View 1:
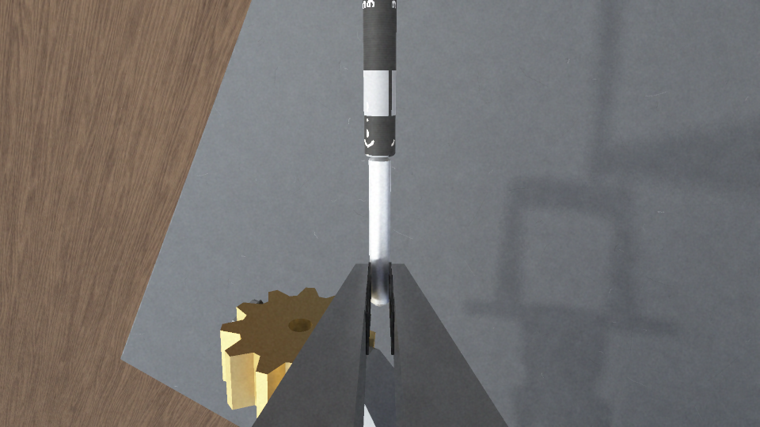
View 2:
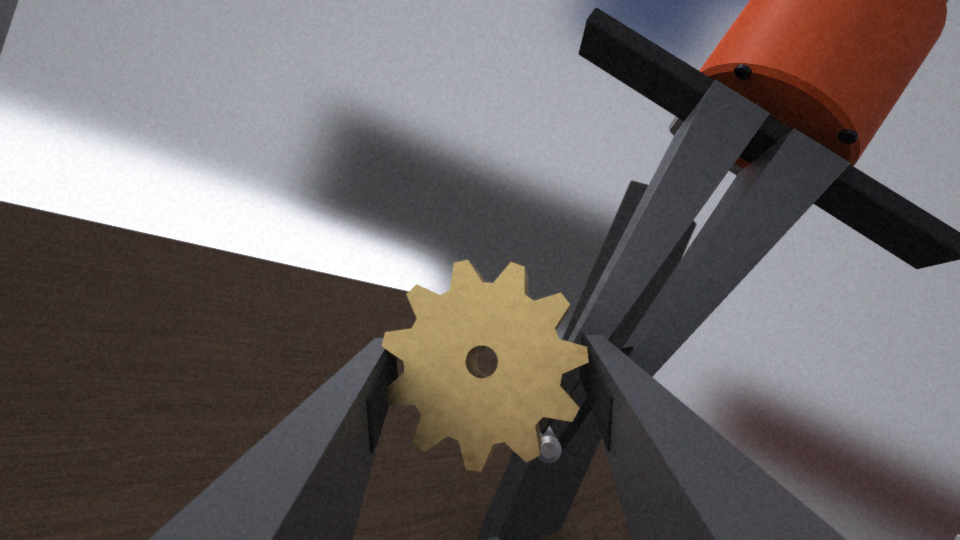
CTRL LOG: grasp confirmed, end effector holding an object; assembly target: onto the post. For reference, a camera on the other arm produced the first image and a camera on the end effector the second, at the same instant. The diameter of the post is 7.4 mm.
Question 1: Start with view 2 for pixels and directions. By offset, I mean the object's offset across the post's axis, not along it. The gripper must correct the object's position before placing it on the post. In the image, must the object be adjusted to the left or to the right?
To the right
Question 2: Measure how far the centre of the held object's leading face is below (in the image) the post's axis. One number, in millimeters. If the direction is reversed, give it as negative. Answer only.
-24
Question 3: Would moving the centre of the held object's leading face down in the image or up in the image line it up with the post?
down
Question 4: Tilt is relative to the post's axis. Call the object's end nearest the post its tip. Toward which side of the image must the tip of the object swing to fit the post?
Left
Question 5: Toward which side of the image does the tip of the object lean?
Right
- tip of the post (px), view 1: (380, 303)
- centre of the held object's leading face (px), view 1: (300, 325)
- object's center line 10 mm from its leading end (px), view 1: (299, 349)
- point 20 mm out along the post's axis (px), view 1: (380, 350)
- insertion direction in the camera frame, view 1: [0.00, -0.96, -0.29]
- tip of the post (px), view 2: (548, 450)
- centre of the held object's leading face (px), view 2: (491, 361)
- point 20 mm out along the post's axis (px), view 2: (554, 464)
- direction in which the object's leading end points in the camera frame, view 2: [0.13, 0.16, 0.98]
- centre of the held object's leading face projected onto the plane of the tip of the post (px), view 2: (491, 361)
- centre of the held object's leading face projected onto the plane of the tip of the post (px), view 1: (299, 318)
